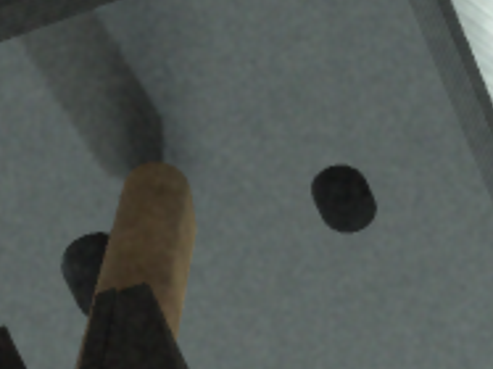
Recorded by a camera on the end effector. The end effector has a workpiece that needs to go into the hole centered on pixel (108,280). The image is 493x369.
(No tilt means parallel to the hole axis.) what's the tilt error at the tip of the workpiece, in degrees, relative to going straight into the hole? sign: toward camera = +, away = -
-7°
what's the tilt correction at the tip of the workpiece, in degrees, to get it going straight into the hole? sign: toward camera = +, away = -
+7°
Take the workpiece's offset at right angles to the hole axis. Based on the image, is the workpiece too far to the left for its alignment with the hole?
No
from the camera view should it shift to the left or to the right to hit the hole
to the left
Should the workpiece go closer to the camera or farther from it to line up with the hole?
Farther
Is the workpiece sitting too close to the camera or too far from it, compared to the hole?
Too close
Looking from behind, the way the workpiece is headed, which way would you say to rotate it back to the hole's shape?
Counterclockwise.
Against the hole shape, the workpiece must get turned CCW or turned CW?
CCW
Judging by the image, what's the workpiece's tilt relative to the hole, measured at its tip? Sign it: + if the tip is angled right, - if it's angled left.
4°
